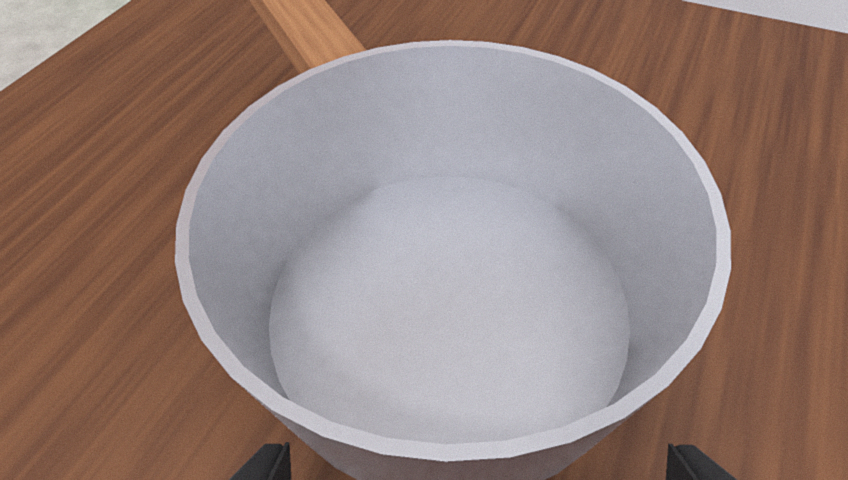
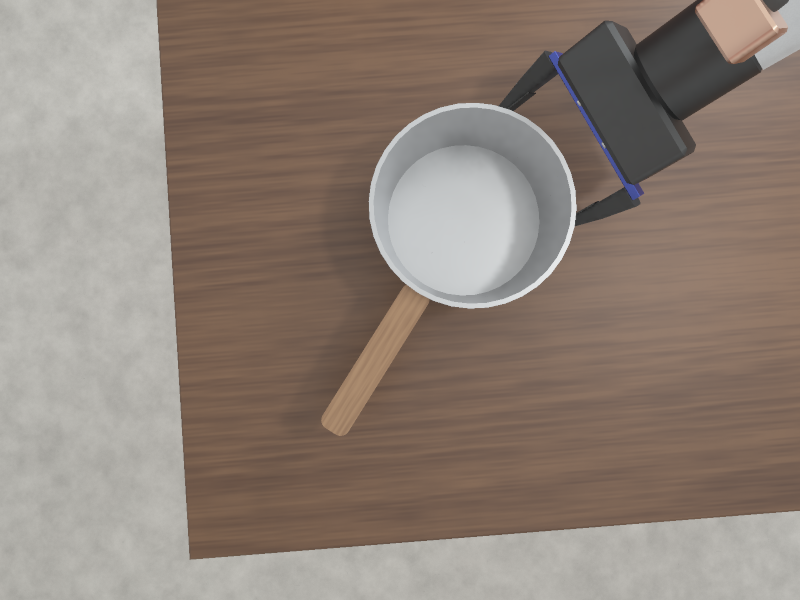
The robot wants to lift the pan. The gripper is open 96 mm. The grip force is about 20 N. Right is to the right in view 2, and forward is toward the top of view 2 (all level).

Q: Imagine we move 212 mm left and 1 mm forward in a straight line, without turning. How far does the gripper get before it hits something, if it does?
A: About 4 mm
